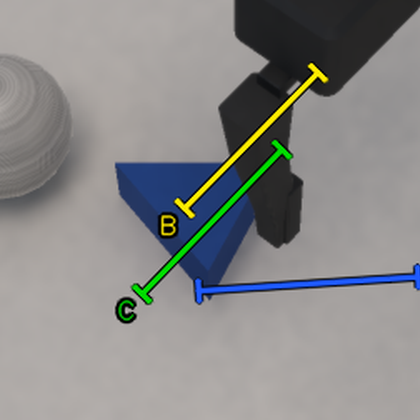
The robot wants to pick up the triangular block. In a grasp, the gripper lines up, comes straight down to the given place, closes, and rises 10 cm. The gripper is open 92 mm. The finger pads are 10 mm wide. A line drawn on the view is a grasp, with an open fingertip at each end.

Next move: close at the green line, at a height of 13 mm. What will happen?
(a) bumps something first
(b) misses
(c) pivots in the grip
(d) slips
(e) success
e
